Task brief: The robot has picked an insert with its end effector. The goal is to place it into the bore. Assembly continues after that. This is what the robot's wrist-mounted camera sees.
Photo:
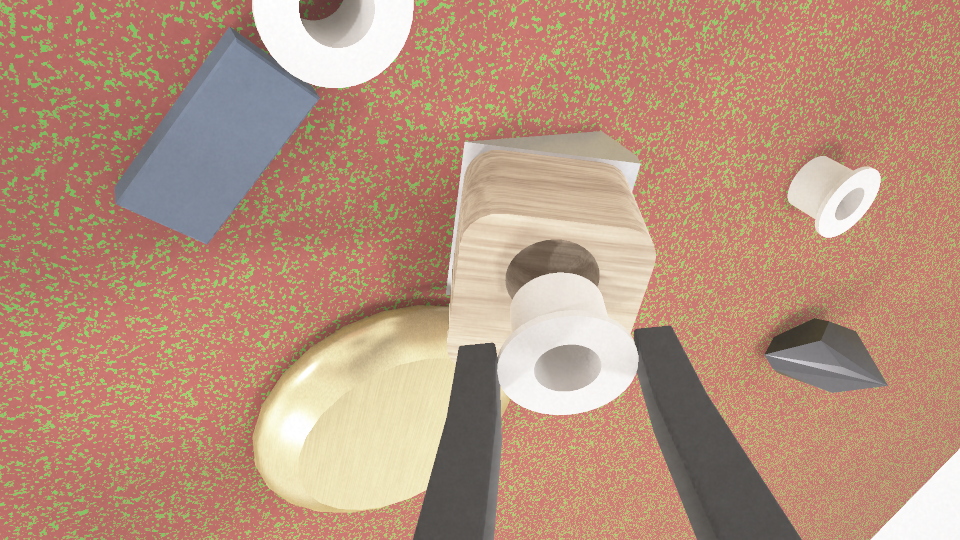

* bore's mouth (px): [552, 279]
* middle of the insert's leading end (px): [556, 309]
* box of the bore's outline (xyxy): [505, 239, 599, 315]
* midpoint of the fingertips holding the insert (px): [565, 353]
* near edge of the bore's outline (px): [546, 240]
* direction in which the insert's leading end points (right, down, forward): [-0.02, -0.61, 0.79]
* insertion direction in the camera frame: [0.01, -0.57, 0.82]
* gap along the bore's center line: 8 mm
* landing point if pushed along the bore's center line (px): [553, 291]
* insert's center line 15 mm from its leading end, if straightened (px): [562, 348]
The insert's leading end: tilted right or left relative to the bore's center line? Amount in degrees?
left, 1°
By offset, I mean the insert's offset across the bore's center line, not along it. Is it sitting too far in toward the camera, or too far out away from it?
Too far out away from it
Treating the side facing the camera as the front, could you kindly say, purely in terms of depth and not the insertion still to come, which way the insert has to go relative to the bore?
Toward the front
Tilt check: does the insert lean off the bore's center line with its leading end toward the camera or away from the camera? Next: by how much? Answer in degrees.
toward, 3°
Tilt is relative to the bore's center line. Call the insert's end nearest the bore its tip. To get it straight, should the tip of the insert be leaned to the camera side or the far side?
Lean it 3° to the far side.
